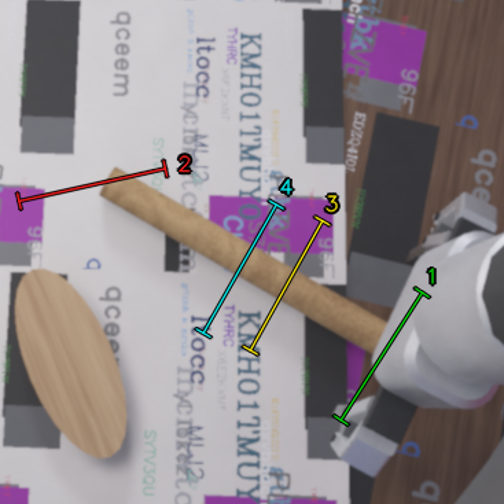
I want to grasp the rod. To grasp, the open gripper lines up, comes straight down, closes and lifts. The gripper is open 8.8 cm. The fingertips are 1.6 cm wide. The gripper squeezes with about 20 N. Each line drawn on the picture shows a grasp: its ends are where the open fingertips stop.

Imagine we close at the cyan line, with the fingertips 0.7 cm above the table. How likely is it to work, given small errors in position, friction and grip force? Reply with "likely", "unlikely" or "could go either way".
likely
